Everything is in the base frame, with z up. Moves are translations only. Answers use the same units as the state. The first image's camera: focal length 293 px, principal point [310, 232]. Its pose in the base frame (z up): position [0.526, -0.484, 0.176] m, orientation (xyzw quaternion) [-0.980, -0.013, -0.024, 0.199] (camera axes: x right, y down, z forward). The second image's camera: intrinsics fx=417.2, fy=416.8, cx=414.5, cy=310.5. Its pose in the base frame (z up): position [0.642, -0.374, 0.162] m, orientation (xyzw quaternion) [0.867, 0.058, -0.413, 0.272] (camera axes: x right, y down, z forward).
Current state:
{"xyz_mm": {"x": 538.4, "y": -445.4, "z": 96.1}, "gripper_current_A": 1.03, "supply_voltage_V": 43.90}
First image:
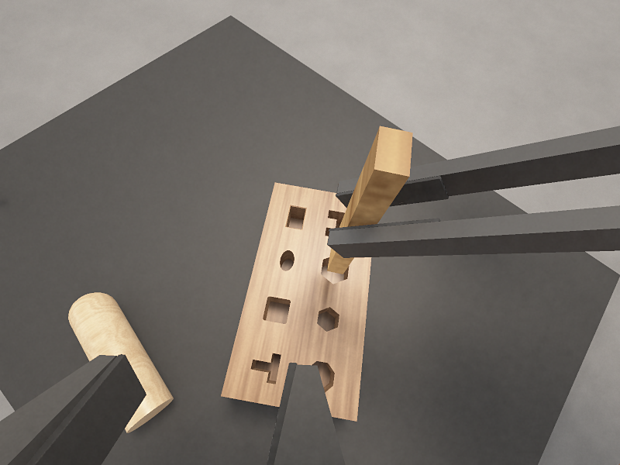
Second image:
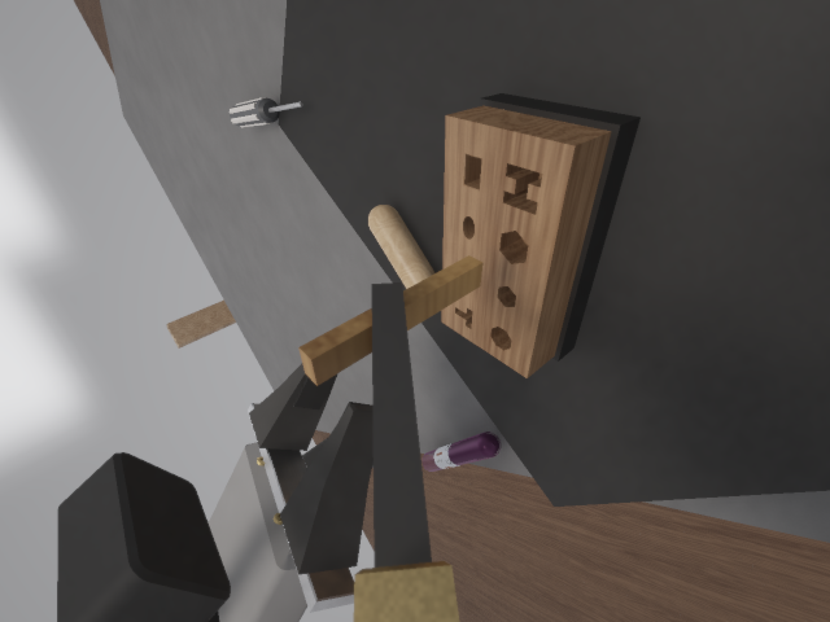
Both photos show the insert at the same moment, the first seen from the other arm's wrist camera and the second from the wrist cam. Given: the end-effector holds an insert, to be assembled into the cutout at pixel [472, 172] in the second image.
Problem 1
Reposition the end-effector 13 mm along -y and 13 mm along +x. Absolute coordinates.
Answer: {"x": 551.4, "y": -458.4, "z": 96.1}
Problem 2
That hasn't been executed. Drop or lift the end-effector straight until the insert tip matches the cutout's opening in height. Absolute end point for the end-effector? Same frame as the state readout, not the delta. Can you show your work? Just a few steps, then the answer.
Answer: Now at {"x": 538.4, "y": -445.4, "z": 96.1}
Move by {"x": 0.0, "y": 0.0, "z": -20.8}
x: 538.4 + 0.0 = 538.4
y: -445.4 + 0.0 = -445.4
z: 96.1 - 20.8 = 75.3
Answer: {"x": 538.4, "y": -445.4, "z": 75.3}
